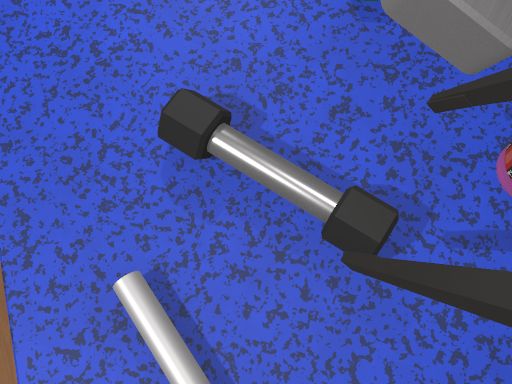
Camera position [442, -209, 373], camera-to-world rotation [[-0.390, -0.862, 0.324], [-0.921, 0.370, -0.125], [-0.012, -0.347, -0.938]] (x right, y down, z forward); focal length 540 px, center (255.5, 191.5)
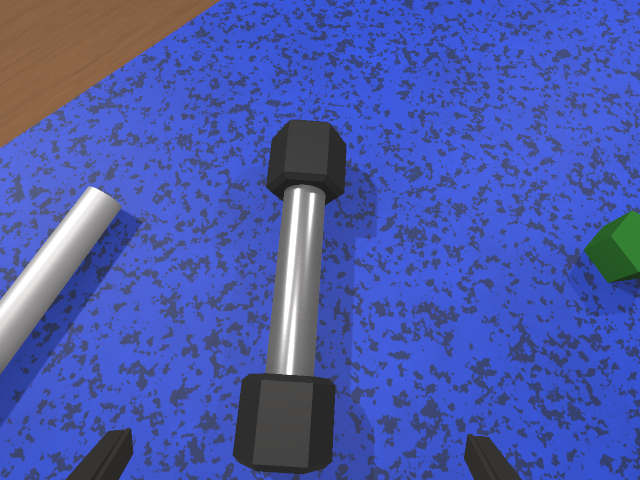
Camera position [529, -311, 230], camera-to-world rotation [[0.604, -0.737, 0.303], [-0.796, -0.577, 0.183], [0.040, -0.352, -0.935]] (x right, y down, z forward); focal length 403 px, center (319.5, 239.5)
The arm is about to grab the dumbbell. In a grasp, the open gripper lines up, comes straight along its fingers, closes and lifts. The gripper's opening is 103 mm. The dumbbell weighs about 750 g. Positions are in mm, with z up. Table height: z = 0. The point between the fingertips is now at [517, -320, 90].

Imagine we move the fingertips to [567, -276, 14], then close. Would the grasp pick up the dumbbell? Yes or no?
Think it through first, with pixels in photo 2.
Open fingertips: [199, 288] and [388, 294]
Their height above the table: 14 mm
Way in: clear.
The fingers overlap it by 24 mm from their tips.
Width at the pads: 23 mm
Once gripped, the pads press on it head-on.
Weight: about 750 g
Center of mass: [297, 277]
The pads can hold that.
Answer: Yes

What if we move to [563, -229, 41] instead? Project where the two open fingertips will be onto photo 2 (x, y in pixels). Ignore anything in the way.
[110, 224] and [318, 230]

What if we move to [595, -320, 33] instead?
[294, 289] and [498, 294]
